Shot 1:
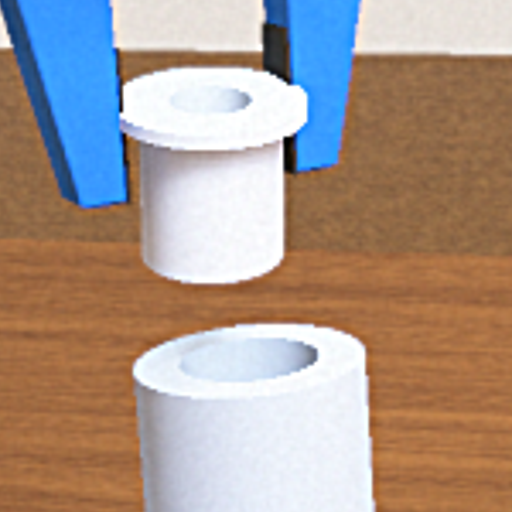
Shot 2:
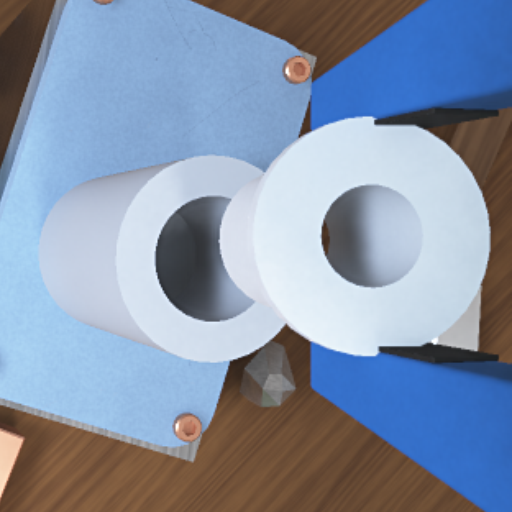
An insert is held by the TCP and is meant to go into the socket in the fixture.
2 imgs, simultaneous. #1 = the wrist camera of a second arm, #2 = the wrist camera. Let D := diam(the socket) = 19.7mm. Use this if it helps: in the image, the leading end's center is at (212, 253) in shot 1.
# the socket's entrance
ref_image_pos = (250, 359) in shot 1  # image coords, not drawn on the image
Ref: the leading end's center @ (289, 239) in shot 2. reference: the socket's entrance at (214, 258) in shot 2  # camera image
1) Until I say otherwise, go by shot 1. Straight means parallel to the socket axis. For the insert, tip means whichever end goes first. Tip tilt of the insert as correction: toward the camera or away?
As correction, the tip should be tilted 10.0° toward the camera.

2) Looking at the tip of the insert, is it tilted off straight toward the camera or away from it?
Away

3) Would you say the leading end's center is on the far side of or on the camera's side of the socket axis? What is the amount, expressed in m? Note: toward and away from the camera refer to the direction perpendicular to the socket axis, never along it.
Far side, 0.002 m

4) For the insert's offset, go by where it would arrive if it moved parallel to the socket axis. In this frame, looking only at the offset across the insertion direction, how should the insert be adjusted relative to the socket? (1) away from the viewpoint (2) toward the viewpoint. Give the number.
2

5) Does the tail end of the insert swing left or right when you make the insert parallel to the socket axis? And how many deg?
Left, 3.0°

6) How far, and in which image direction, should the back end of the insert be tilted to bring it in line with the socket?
3.0° to the left
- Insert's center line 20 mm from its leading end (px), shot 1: (210, 120)
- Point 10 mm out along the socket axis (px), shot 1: (245, 291)
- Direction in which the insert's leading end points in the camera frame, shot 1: [-0.06, 0.92, 0.38]
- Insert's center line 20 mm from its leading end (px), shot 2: (358, 236)
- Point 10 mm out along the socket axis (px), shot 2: (246, 260)
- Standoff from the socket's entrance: 0.016 m
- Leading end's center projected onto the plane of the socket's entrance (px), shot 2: (233, 239)
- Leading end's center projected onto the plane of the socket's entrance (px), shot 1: (220, 358)

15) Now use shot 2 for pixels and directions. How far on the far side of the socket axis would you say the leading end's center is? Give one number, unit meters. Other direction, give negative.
+0.003

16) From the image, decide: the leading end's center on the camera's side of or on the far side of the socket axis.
Far side
